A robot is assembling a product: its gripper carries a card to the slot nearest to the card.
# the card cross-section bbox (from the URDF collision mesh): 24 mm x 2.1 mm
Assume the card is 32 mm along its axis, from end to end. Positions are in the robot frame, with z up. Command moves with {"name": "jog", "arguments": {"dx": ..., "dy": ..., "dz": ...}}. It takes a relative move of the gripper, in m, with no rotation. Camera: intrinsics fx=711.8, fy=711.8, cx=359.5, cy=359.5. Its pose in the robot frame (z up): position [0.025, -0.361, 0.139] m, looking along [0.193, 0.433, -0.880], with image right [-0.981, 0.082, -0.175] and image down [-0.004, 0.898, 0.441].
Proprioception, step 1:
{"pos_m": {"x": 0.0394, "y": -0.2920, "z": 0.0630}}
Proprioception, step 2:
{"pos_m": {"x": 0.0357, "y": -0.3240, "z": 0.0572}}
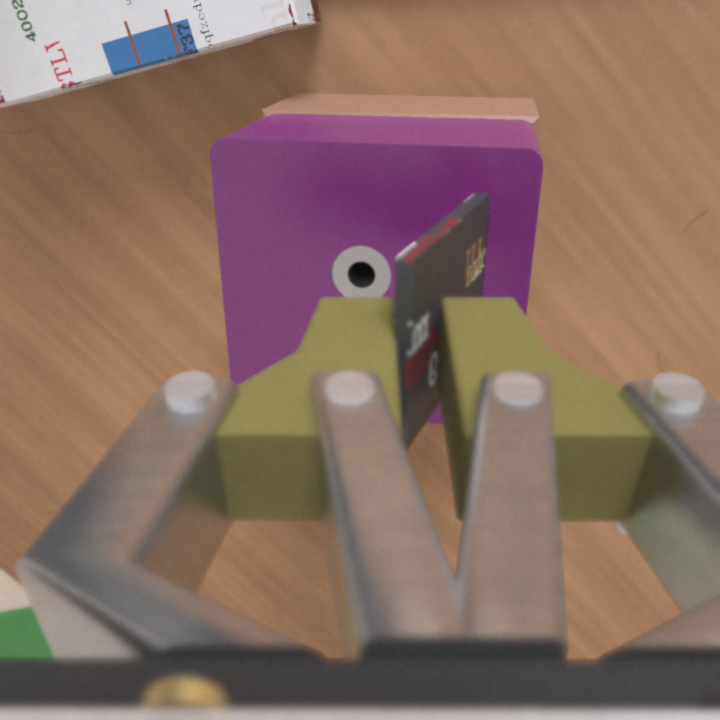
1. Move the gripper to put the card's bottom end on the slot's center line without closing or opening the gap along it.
{"name": "jog", "arguments": {"dx": 0.0010, "dy": 0.0040, "dz": 0.0000}}
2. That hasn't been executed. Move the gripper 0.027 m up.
{"name": "jog", "arguments": {"dx": 0.0000, "dy": 0.0000, "dz": 0.0270}}
